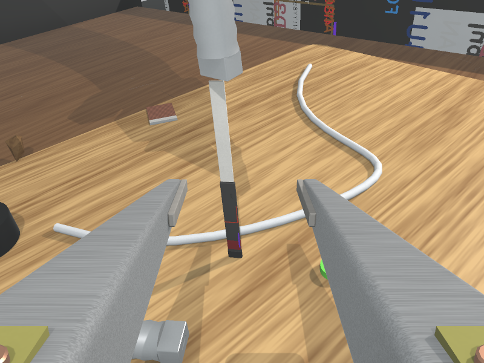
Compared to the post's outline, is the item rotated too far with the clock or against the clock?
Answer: with
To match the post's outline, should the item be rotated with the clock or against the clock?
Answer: against
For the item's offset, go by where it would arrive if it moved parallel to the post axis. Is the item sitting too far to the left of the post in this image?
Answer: No
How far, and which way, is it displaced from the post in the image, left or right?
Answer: 2.6 mm right
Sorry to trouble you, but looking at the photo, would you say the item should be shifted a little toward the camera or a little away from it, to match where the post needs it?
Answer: away
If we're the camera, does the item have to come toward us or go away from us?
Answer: away from us
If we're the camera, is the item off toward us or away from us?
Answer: toward us
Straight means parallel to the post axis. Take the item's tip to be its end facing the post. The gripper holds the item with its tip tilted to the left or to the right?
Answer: The tip is tilted to the right.
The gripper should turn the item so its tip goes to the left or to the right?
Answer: So the tip goes to the left.
